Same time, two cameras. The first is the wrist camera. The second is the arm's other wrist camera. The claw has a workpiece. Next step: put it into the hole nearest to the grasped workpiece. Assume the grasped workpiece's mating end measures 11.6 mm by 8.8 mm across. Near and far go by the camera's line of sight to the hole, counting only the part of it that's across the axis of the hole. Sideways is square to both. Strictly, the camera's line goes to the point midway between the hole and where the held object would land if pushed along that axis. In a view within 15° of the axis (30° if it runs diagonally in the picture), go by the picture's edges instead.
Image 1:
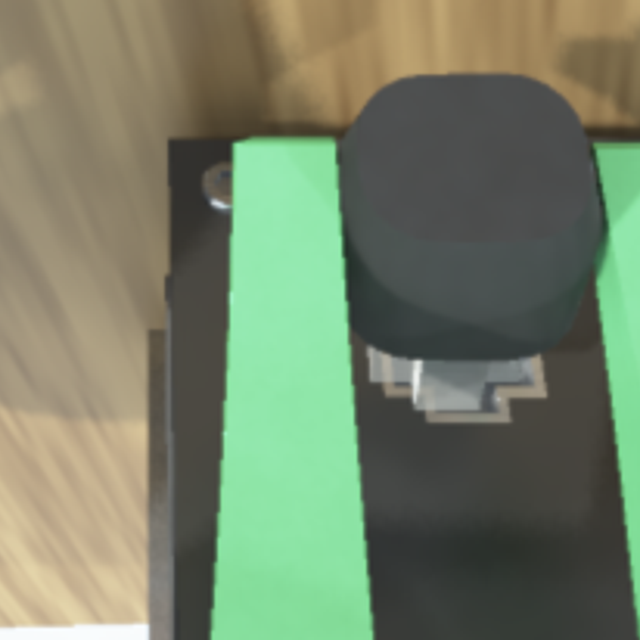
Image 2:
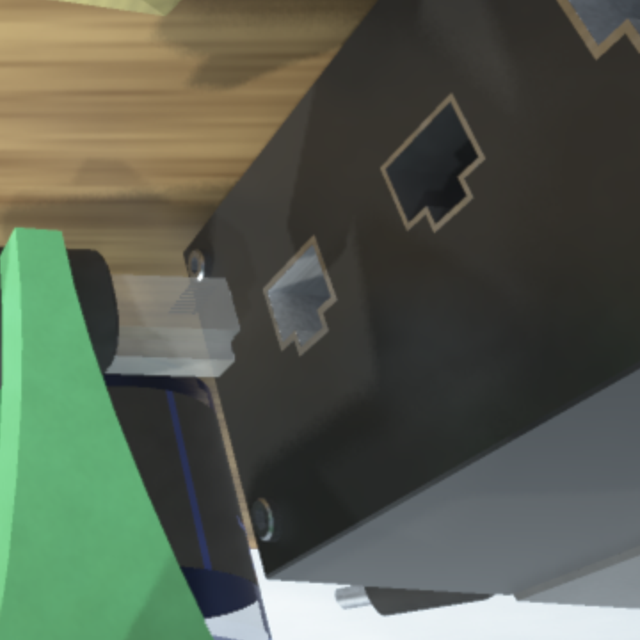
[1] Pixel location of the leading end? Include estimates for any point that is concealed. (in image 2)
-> (216, 325)

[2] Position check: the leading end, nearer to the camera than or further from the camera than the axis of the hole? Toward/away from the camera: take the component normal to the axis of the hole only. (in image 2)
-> further

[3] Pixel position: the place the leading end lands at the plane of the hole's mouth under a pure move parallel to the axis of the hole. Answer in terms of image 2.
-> (293, 331)

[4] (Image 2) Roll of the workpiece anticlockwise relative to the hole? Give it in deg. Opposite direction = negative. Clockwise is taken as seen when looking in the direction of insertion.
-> -1

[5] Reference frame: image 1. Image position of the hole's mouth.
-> (459, 347)

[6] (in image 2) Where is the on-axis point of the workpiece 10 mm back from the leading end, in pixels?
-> (135, 322)

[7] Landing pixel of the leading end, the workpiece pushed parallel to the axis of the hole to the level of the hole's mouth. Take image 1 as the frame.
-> (427, 386)

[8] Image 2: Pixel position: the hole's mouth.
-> (297, 294)

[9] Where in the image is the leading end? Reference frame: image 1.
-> (440, 342)

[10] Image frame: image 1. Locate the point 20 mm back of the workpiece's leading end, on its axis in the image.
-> (457, 240)

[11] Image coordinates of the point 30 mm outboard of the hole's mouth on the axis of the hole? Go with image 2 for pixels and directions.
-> (56, 275)

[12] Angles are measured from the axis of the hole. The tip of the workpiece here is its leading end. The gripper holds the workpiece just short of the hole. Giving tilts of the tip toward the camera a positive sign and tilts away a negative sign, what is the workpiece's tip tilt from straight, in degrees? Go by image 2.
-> +2°

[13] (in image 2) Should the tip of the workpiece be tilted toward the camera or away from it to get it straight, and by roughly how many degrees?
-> Away from the camera, 2°

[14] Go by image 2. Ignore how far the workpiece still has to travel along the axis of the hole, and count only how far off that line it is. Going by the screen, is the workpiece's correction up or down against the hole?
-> The correction is up on the screen.

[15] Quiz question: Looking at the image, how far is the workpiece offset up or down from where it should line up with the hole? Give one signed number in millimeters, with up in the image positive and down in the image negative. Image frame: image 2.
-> -4.5 mm

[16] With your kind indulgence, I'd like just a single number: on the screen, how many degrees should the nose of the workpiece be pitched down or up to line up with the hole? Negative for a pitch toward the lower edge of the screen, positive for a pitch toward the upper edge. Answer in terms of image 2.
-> -2°

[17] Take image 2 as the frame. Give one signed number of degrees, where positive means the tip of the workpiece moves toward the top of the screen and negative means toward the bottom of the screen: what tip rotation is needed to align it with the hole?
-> -2

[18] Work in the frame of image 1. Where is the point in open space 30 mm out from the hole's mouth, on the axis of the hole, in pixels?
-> (510, 190)

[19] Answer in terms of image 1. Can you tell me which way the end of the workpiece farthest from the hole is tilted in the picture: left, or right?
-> Left

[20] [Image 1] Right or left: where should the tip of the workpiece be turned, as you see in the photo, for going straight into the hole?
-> left
